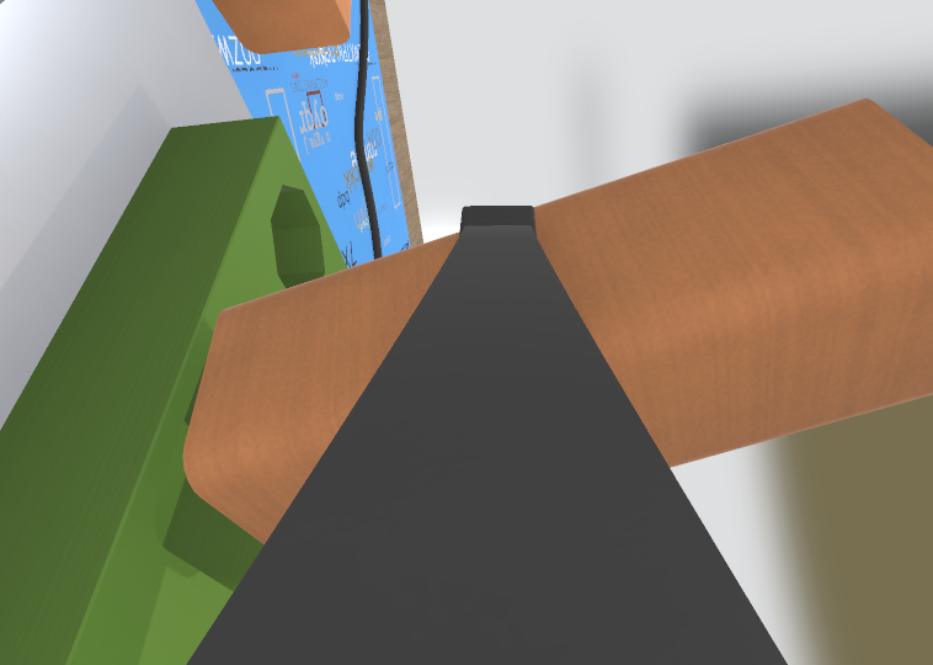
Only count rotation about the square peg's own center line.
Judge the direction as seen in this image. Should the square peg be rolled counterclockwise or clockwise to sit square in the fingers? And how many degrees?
6° clockwise
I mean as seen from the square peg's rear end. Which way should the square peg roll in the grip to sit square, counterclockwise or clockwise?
clockwise
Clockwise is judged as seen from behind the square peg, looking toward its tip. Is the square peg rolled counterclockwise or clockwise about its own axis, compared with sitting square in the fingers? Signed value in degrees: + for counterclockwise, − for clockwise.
6
